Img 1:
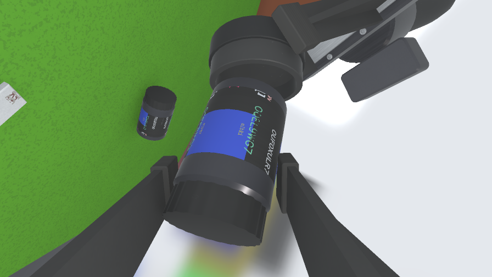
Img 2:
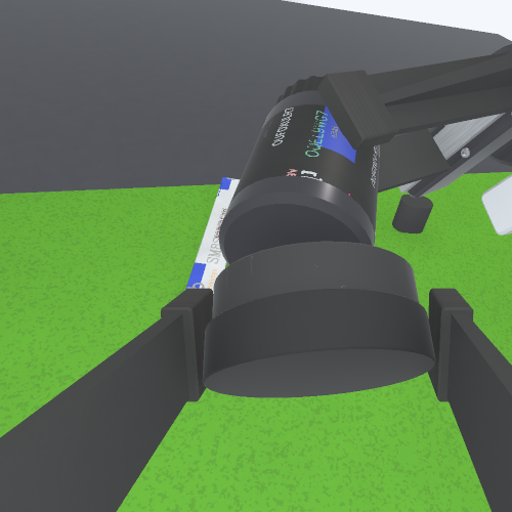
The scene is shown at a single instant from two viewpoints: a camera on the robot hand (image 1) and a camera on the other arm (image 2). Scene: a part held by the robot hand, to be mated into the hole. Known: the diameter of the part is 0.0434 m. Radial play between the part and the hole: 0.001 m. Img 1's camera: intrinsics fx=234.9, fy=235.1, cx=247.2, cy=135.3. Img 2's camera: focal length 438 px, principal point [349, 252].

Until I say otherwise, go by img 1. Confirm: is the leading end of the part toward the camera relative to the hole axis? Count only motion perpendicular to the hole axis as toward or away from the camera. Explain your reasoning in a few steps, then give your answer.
Img 1: leading end at [249, 104], hole at [255, 87]
Img 2: leading end at [295, 258], hole at [316, 286]
Let g be the gap along the axis, d the offset away from img 1's camera, and s the offset to the right in img 1
s ≈ -3.3 mm
In img 1 it looks 10.0 mm out along the axis: 0.88 g + 0.48 d + 0.01 s = 10.0
In img 2 it looks -5.3 mm across the axis (right is positive): -0.89 d + 0.46 s = -5.3
Solving: g = 9.1 mm, d = 4.2 mm
So: No
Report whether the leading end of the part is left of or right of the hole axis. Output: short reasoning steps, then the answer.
Leading end at [249, 104], hole at [255, 87]
Gap along the axis ≈ 9.1 mm
Pushed straight in, it lands at [249, 90]
Its miss has a component of 5.7 px left
Scale that way ≈ 1.74 px/mm
Offset = 5.7 / 1.74 = 3.3 mm
So: Left
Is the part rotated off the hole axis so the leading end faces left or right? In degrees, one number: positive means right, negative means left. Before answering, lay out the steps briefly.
Leading end at [249, 104]
50 mm back along its center line: [225, 184]
If it were straight, that would be at [245, 194]
The difference has a component of 18.8 px left
At about 2.08 px/mm, that's 18.8 / 2.08 = 9.0 mm
Its tail end leans asin(9.0 / 50) = 10° that way, so its leading end points right
So: 10
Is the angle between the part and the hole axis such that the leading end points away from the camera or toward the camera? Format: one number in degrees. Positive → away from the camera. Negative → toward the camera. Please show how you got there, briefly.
If it were straight, the part would be seen about 65° from end-on
It's seen about 48° from end-on
Its tail end leans 65 - 48 = 17° toward the camera, so its leading end points away from the camera
So: 17
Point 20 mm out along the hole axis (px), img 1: [254, 120]
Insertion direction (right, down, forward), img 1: [0.04, -0.95, 0.29]
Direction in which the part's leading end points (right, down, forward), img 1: [0.22, -0.80, 0.56]
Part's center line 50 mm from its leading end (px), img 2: [318, 157]
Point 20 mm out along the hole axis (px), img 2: [311, 222]
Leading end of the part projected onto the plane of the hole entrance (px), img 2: [296, 289]
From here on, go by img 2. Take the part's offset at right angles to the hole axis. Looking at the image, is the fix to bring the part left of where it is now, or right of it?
The fix is to bring it right.
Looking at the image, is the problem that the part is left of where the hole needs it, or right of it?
It's left of it.
